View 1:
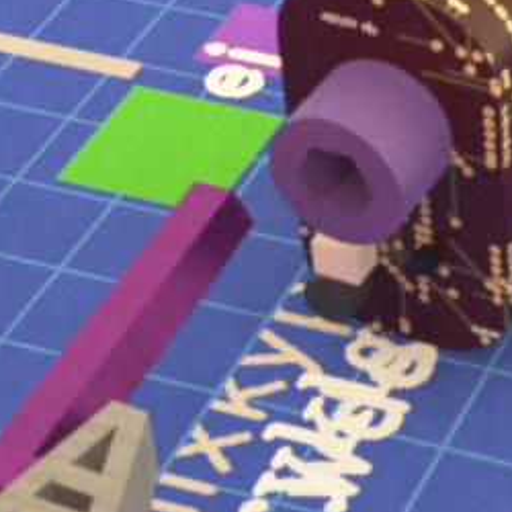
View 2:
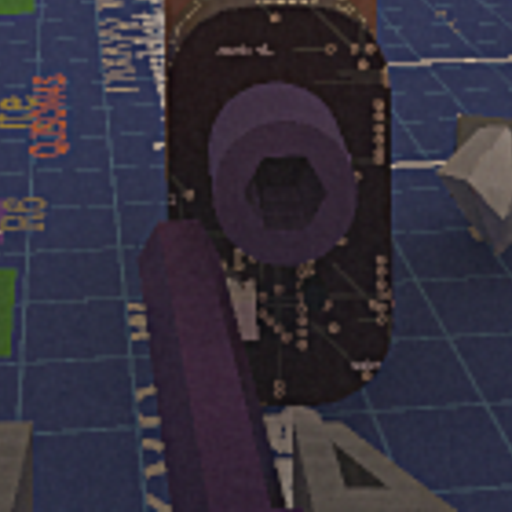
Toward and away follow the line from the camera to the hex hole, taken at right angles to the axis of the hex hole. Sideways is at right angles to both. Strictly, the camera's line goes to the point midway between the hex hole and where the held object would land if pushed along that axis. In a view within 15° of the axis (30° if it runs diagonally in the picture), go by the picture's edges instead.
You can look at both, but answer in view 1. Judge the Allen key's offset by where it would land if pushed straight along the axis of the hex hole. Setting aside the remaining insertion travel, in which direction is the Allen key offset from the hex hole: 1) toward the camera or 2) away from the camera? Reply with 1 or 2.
2
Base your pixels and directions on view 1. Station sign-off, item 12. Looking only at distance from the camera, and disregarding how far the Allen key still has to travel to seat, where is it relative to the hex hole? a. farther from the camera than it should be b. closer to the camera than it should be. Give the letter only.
a
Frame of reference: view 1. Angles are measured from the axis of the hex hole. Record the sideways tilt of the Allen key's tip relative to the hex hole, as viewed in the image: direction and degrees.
Left, 4°
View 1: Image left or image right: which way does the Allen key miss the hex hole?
Image left
